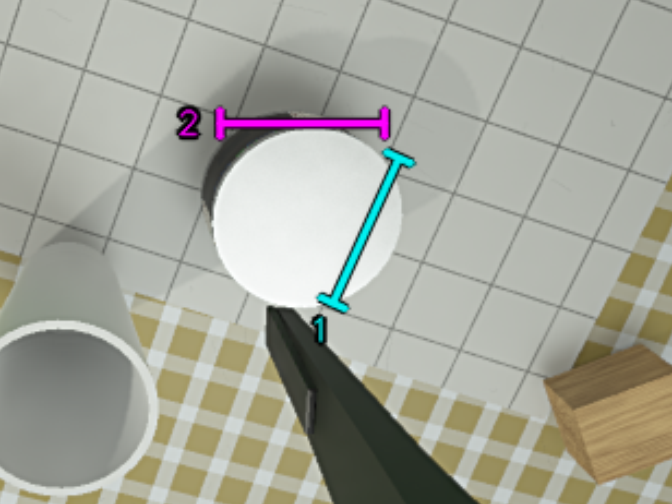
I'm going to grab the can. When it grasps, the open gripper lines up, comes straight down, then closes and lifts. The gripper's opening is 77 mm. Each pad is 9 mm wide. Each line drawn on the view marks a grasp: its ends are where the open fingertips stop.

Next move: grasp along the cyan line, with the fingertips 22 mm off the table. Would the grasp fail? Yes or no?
Yes
